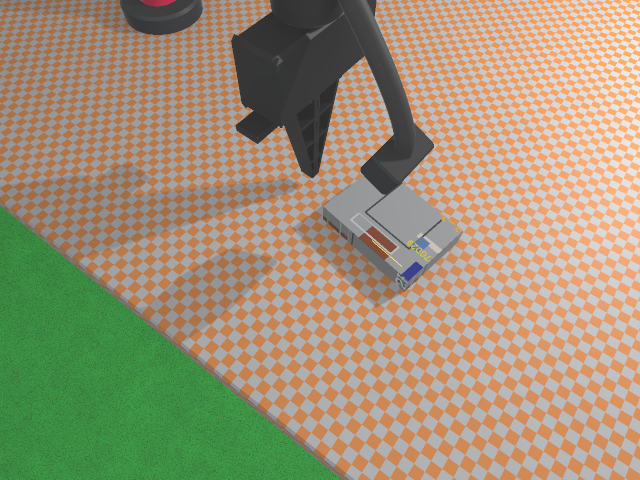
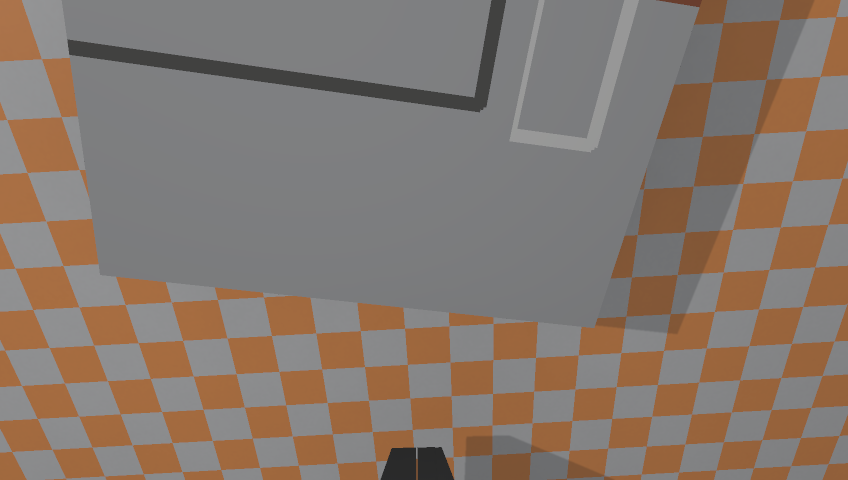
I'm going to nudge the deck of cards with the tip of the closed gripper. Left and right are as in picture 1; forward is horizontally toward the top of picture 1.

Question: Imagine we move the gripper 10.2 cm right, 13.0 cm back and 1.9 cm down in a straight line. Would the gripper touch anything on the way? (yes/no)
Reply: yes
